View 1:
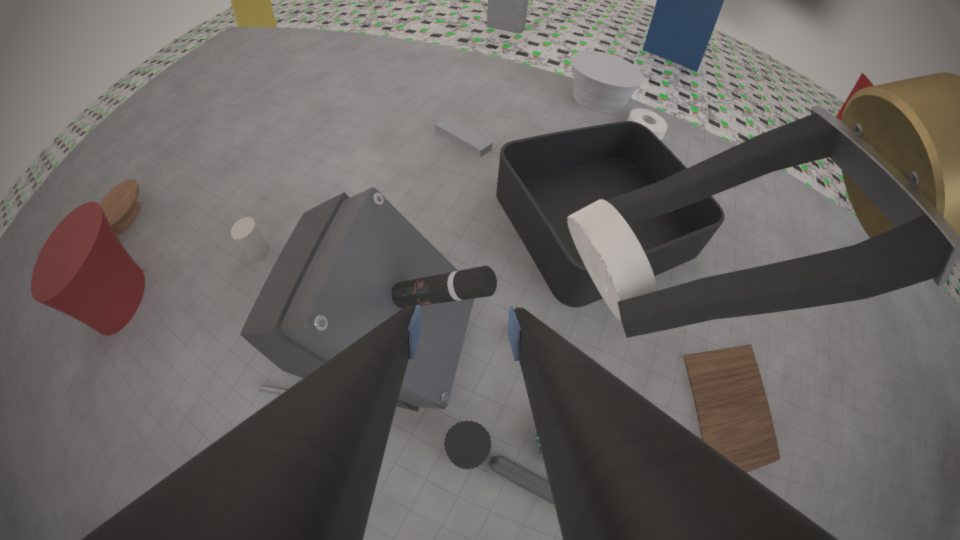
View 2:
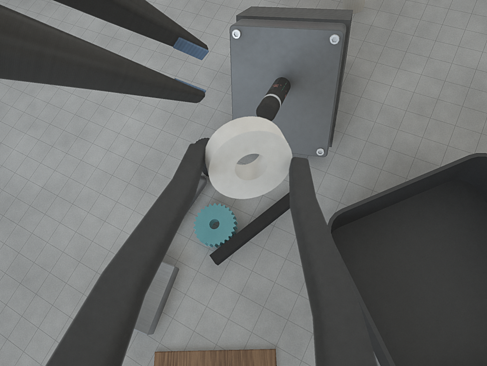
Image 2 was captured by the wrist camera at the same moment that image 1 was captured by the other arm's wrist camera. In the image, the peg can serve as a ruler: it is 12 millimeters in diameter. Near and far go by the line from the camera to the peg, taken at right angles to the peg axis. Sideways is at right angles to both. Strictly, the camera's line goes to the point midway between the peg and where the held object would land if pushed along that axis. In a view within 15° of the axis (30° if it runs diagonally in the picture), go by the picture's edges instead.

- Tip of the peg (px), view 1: (490, 280)
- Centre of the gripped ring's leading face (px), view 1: (595, 270)
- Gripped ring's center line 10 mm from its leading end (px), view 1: (620, 256)
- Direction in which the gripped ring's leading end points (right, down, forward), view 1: [-0.88, 0.47, 0.12]
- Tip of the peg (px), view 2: (265, 113)
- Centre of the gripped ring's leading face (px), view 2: (245, 152)
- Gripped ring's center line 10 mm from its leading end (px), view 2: (250, 164)
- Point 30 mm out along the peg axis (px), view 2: (251, 136)
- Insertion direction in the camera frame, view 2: [0.29, -0.55, 0.79]
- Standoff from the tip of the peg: 40.8 mm
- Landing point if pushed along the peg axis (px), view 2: (264, 118)
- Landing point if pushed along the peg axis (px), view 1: (494, 286)

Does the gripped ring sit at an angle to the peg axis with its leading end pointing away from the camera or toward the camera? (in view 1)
Toward

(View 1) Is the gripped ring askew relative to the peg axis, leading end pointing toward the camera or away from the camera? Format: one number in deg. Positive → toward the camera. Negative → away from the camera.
25

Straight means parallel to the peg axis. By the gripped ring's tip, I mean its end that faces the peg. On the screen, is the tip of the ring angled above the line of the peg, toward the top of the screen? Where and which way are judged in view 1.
No

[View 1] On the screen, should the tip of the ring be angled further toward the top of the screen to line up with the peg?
Yes

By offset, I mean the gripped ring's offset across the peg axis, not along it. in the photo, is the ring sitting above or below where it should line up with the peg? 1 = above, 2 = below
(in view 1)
2

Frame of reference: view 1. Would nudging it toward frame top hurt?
No

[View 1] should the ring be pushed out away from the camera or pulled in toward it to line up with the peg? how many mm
pulled in toward the camera, 2.4 mm

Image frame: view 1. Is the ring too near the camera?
No
